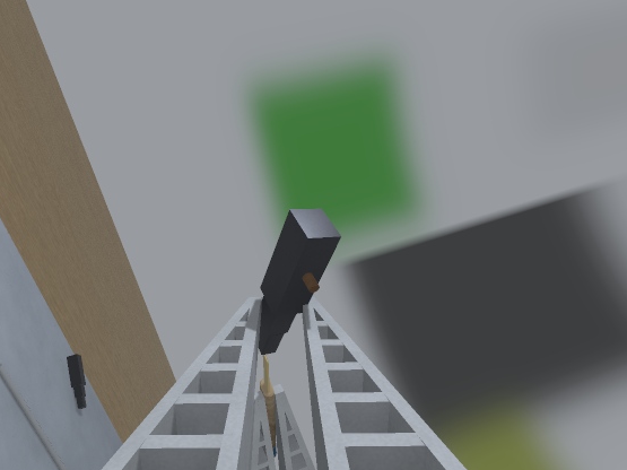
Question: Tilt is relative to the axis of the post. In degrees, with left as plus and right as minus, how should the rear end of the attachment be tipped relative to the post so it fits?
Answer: +17°

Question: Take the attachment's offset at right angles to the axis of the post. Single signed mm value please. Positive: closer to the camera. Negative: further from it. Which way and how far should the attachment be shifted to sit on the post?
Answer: -5.9

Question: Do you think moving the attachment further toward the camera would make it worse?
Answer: Yes

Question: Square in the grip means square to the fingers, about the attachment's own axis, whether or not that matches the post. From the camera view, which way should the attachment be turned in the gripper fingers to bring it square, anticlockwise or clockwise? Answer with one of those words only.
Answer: clockwise

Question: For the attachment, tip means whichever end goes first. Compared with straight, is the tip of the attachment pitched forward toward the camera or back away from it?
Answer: The tip is pitched back away from the camera.
